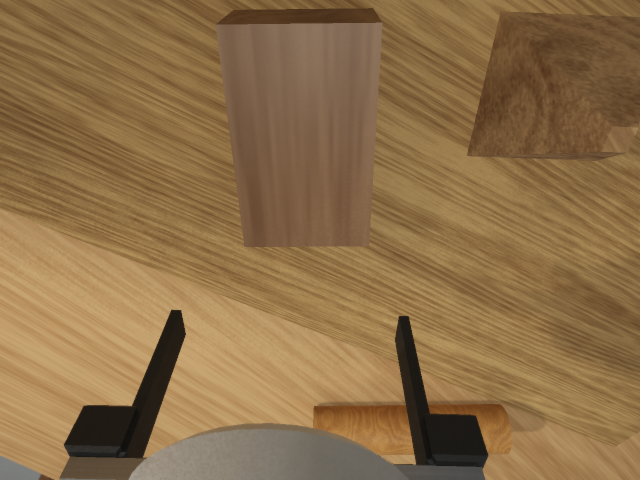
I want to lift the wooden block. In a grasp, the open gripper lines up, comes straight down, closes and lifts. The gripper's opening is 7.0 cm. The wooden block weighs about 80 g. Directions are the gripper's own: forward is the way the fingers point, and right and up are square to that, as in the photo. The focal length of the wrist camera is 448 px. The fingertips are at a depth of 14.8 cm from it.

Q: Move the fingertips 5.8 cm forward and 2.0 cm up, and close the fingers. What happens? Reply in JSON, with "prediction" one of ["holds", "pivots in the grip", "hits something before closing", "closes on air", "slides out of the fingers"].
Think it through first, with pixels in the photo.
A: Open fingertips: [214, 185] and [385, 190]
Their height above the table: 1.6 cm
Way in: clear.
The fingers overlap it by 1.6 cm from their tips.
Width at the pads: 5.0 cm
Once gripped, the pads press on it head-on.
Weight: about 80 g
Center of mass: [304, 134], 2.3 cm horizontally from the middle of where it's gripped
The pads can hold that.
Answer: {"prediction": "holds"}

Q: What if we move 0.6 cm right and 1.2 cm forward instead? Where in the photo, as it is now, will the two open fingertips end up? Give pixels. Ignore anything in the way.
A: [211, 296] and [409, 302]

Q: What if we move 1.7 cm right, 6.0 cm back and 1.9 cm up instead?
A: [178, 469] and [535, 477]

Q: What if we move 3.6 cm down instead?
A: [198, 390] and [384, 395]

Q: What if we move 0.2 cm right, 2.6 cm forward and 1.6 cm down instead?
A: [210, 303] and [386, 308]

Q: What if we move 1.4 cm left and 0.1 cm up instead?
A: [142, 317] and [355, 323]

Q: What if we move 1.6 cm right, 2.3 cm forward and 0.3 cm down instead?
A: [244, 284] and [430, 289]

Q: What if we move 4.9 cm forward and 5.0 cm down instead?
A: [225, 324] and [370, 328]
